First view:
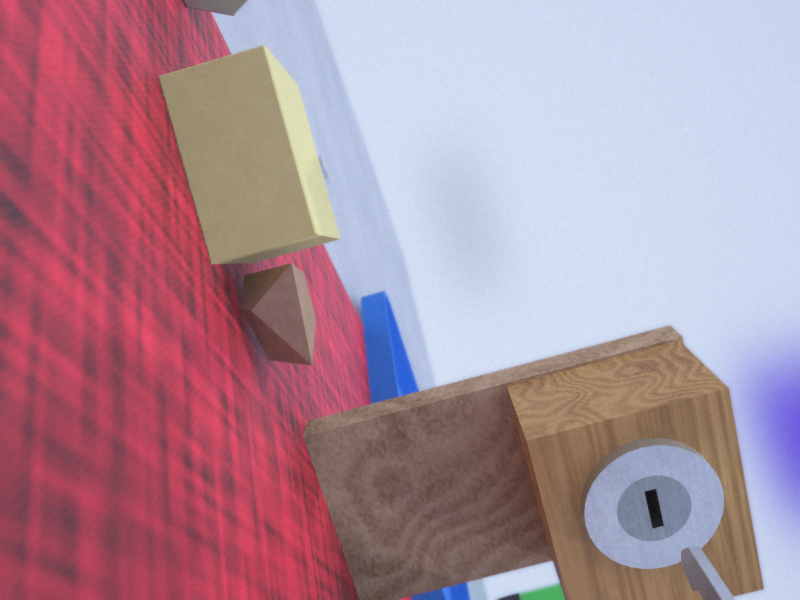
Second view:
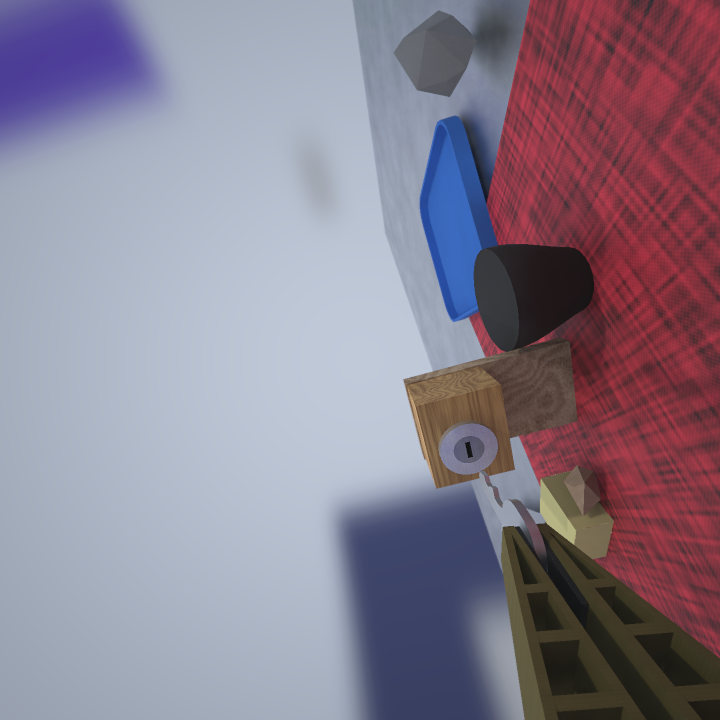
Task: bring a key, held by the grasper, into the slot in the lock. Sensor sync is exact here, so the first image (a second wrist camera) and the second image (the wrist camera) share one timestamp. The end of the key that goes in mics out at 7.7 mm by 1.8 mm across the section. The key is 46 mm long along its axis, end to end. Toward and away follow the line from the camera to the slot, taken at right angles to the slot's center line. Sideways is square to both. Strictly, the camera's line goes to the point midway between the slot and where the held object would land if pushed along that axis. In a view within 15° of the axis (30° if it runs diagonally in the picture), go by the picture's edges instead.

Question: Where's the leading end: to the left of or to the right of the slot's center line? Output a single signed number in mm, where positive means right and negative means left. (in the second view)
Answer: -1
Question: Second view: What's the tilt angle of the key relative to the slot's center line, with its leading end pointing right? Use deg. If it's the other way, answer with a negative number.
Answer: 0.8
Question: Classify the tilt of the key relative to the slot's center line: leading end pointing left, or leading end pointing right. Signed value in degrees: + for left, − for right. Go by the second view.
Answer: -0.8
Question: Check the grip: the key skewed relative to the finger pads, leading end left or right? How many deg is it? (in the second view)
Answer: right, 0.8°
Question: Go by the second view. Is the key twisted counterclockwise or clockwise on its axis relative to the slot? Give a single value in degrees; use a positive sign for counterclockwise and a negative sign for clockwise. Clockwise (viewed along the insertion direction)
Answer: -10.7
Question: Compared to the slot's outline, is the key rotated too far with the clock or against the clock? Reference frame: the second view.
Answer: with
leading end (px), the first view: (686, 556)
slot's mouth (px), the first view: (654, 508)
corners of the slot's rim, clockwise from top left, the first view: (644, 491), (656, 488), (663, 525), (652, 528)
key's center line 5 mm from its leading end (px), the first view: (698, 574)
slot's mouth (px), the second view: (469, 449)
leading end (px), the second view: (481, 473)
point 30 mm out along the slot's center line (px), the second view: (496, 495)
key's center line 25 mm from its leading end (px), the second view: (508, 520)
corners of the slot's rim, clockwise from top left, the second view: (464, 442), (469, 441), (473, 456), (468, 457)
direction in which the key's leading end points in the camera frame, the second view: [0.00, -0.29, 0.96]
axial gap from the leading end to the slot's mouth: 16 mm
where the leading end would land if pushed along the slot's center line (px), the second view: (468, 451)
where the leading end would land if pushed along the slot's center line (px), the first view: (655, 504)
